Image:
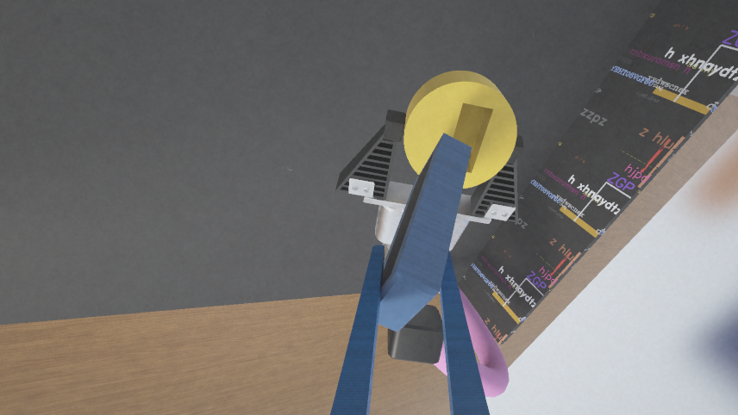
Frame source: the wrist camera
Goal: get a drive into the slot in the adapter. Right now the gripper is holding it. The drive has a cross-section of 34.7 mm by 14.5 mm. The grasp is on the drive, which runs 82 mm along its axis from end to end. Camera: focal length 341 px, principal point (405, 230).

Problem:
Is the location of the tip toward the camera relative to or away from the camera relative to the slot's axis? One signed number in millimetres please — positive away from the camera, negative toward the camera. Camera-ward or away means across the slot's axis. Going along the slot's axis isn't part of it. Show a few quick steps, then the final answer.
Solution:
Tip at (441, 165), slot at (467, 140)
Gap along the axis ≈ 17.4 mm
Pushed straight in, it lands at (439, 150)
Its miss has a component of 3.0 px away from the camera
Scale that way ≈ 1.77 px/mm
Offset = 3.0 / 1.77 = 1.7 mm
Answer: +1.7
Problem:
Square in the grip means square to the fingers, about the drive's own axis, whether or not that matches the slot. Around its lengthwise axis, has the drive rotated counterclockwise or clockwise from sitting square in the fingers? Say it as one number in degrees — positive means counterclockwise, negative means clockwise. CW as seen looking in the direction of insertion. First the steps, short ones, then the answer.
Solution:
Across its tip, its midline runs from (430, 159) to (451, 170)
Square in the fingers, that would run from (429, 163) to (453, 166)
So it's rolled about 23° clockwise
Answer: -23
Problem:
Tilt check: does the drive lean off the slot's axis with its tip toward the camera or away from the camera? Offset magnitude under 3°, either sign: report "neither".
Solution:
toward
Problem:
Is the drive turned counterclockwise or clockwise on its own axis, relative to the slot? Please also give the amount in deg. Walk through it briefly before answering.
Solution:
Across its tip, its midline runs from (430, 159) to (451, 170)
Matched to the slot, that would run from (430, 161) to (452, 168)
So it's rolled about 13° clockwise
Answer: clockwise, 13°
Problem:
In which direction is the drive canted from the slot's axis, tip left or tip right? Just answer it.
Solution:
right
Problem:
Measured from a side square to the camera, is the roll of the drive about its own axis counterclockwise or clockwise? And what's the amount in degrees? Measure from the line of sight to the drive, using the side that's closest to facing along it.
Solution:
clockwise, 12°
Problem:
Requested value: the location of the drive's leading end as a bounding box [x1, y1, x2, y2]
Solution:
[418, 134, 468, 191]
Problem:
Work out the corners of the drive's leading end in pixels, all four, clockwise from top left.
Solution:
(445, 134), (468, 146), (437, 191), (418, 181)
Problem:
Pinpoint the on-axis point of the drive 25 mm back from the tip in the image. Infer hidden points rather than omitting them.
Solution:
(431, 198)
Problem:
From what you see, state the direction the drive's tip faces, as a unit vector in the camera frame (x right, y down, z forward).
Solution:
[0.25, -0.71, 0.66]
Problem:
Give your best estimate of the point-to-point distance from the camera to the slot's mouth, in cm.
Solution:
18.7 cm
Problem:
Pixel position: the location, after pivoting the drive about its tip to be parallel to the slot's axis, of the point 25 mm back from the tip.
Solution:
(444, 190)
